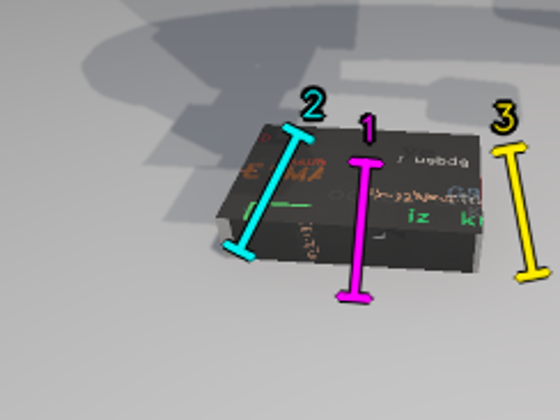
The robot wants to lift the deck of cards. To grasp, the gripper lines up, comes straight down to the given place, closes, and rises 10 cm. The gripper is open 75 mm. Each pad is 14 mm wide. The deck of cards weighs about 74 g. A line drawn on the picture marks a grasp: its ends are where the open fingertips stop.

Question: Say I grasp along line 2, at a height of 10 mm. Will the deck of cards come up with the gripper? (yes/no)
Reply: yes
